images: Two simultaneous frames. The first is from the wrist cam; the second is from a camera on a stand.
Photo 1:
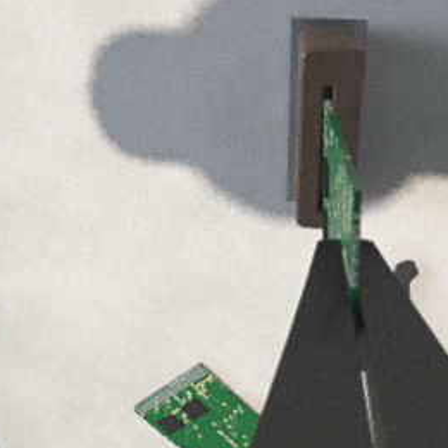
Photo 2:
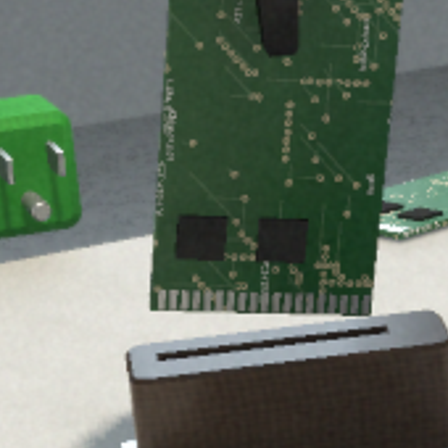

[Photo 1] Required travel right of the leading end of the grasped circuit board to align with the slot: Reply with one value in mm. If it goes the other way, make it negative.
0
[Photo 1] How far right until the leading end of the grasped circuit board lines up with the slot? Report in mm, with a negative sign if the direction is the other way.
0
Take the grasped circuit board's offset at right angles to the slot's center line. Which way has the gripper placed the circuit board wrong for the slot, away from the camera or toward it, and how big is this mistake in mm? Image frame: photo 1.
Away from the camera, 2 mm.
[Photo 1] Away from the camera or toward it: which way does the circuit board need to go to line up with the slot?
toward
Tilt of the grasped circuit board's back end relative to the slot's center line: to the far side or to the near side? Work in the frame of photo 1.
Near side
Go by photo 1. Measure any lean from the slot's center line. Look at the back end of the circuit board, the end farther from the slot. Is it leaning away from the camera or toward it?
Toward it
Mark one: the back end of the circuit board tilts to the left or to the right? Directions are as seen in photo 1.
right
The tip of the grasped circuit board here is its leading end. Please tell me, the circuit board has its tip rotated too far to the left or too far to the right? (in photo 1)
Too far to the left.
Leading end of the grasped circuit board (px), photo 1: (326, 168)
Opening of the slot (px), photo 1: (325, 153)
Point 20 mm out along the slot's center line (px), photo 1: (330, 189)
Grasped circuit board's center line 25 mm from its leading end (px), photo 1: (334, 203)
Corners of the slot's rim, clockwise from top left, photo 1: (323, 86), (333, 87), (326, 213), (317, 213)
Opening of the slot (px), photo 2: (273, 343)
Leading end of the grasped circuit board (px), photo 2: (260, 312)
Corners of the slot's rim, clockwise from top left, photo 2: (159, 354), (384, 326), (386, 332), (160, 360)
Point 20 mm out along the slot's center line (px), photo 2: (263, 236)
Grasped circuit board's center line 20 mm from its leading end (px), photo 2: (269, 204)
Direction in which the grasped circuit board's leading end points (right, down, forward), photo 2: [-0.11, 0.92, 0.37]
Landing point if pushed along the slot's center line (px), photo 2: (263, 344)
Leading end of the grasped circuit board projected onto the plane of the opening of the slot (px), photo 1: (325, 158)
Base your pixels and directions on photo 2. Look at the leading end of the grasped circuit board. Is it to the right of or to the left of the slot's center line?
Left
